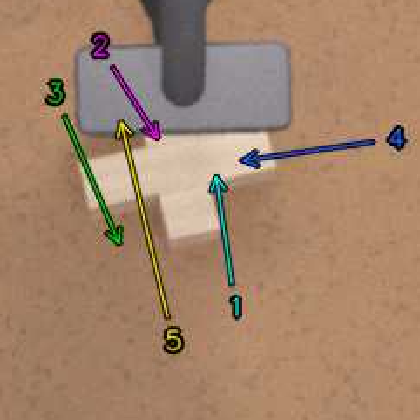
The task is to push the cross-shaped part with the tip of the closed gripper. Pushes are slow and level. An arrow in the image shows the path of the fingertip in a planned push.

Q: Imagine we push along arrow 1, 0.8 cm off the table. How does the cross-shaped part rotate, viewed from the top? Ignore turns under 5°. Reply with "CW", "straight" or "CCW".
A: CCW
